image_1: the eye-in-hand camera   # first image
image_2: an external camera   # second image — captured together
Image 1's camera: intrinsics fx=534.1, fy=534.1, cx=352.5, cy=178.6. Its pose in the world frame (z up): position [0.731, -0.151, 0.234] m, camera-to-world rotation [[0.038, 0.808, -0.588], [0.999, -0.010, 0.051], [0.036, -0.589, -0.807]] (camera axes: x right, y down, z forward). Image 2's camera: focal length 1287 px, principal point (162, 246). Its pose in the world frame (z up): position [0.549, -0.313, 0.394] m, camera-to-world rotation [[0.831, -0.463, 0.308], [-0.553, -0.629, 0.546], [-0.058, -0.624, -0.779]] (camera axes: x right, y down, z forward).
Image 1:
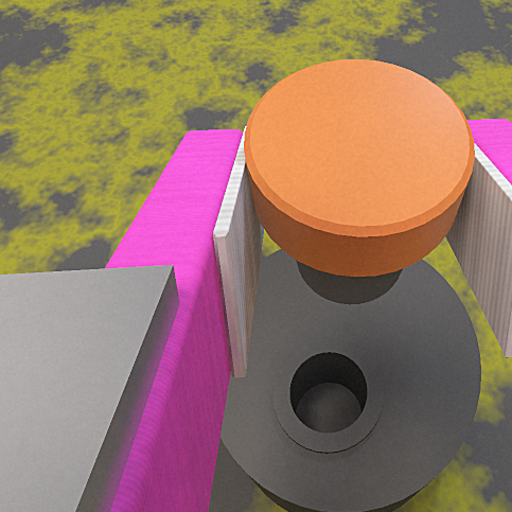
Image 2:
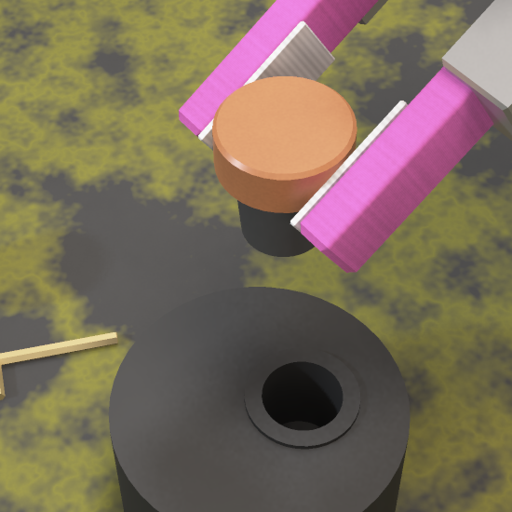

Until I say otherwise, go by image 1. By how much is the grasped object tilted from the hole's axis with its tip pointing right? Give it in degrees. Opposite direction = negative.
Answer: -1
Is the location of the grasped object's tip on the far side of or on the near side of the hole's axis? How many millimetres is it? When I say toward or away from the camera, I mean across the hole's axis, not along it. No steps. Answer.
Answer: far side, 5.5 mm
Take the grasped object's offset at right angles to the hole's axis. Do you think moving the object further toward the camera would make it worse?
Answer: No
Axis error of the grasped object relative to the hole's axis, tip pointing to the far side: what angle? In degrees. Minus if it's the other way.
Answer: 0
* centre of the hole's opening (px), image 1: (328, 390)
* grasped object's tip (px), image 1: (350, 253)
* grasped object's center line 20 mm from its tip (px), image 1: (354, 197)
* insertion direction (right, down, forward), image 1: [-0.04, 0.59, 0.81]
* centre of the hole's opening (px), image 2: (302, 395)
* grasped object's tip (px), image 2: (283, 224)
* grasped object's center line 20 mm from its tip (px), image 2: (283, 171)
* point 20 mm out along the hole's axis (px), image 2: (304, 359)
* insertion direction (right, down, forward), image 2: [0.06, 0.62, 0.78]
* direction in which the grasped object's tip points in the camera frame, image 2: [0.07, 0.63, 0.78]
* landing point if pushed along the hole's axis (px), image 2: (279, 393)
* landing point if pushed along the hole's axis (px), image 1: (342, 373)
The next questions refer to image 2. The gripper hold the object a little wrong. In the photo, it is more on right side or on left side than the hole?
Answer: Left side
